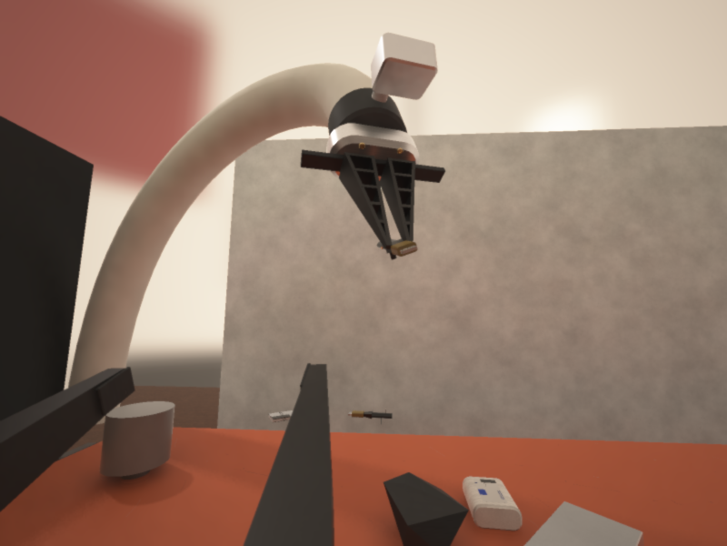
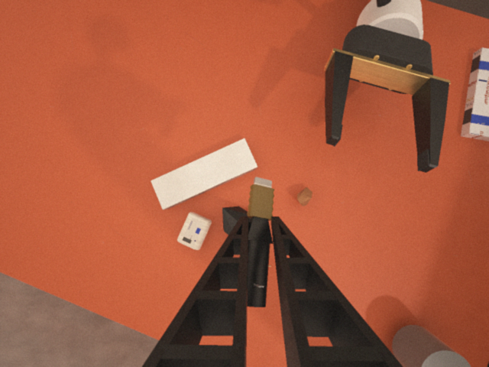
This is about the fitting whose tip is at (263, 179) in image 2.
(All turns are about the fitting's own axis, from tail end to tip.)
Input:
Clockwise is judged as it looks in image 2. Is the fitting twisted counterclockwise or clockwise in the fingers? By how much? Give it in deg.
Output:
21° clockwise
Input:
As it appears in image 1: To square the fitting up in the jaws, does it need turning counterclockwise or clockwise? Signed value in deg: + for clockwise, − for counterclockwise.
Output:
21
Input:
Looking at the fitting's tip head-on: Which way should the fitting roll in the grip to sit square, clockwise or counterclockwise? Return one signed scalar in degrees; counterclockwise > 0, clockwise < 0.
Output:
-21
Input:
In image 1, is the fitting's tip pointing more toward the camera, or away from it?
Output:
toward
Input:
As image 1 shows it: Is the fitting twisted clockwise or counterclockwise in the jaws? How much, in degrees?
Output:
21° counterclockwise
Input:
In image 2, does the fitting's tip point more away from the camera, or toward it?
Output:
away
